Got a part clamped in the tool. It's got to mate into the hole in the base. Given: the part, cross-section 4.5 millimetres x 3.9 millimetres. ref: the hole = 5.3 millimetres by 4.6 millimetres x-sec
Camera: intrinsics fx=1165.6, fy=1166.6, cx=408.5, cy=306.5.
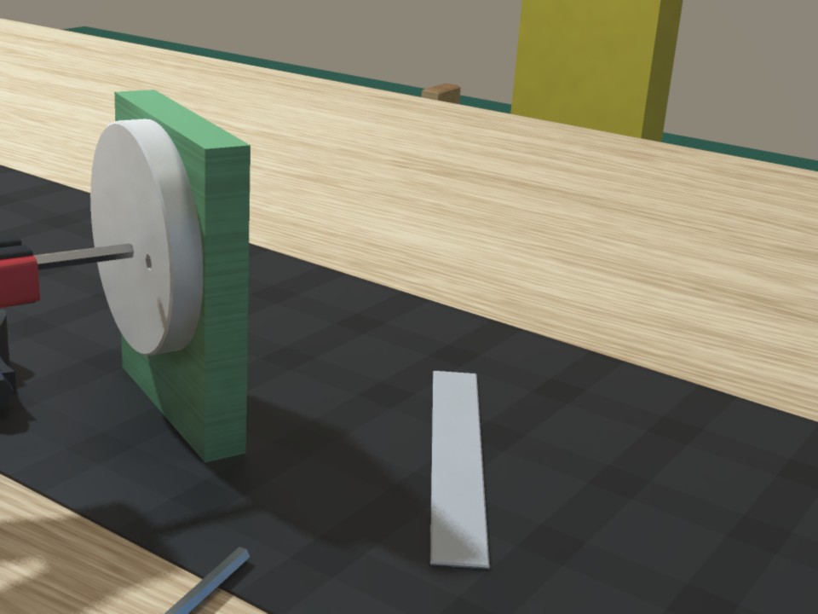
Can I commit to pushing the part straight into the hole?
Not yet. Roll the part 10° clockwise, as seen from its rear end. Shift the part 0.4 cm down in the image and 0.1 cm towards the camera. Then guide it straight in.
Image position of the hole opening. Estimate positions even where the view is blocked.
(148, 262)
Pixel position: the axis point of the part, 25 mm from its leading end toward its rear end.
(46, 261)
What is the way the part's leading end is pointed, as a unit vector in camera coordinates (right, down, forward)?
[0.84, -0.15, 0.51]
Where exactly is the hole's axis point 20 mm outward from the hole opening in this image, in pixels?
(81, 271)
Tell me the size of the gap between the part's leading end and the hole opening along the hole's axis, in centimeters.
0.4 cm
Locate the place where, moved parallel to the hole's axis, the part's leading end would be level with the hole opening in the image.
(145, 248)
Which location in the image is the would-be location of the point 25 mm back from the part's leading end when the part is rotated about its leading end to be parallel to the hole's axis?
(46, 261)
